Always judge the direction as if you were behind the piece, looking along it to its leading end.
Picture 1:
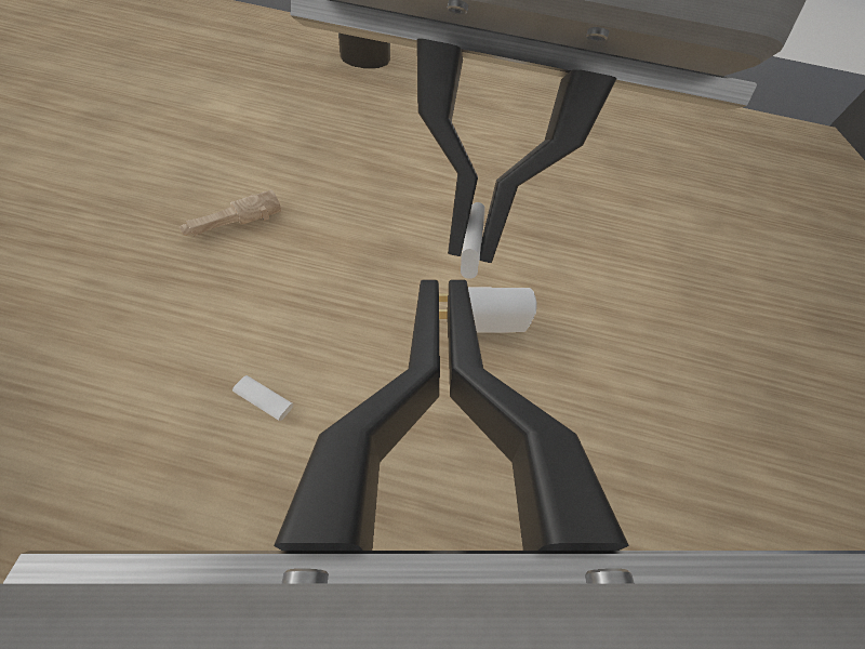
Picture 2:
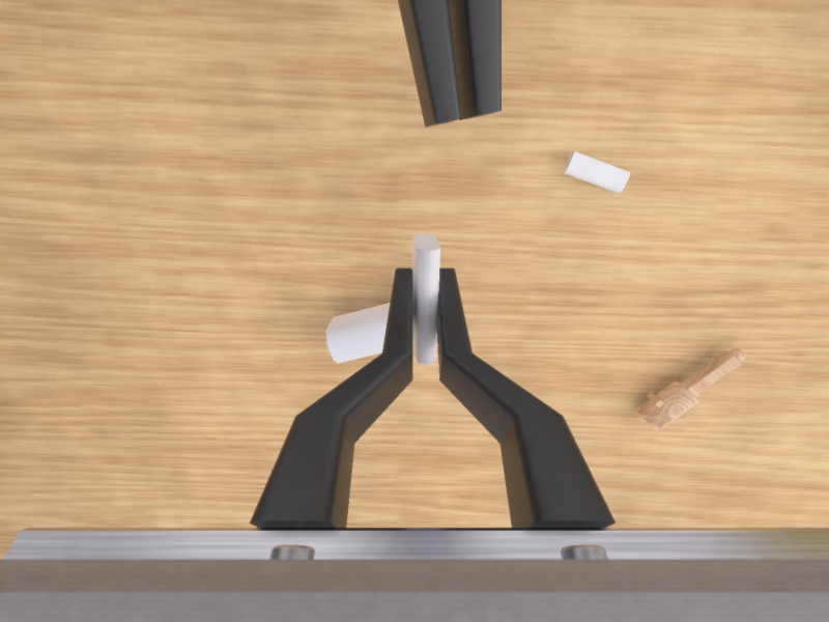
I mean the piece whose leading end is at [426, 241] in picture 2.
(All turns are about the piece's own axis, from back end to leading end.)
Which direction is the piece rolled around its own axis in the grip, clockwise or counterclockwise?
clockwise

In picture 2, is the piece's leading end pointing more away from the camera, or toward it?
toward

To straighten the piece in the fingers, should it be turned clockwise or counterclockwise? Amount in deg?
counterclockwise, 9 deg
